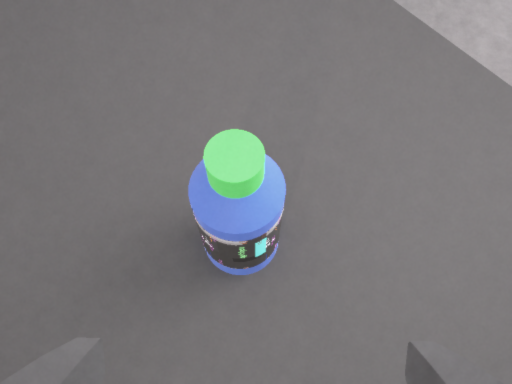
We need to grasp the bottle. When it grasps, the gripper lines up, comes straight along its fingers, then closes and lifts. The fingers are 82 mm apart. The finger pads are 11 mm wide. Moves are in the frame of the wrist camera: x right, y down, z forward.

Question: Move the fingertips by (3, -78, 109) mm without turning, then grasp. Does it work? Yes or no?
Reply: Yes
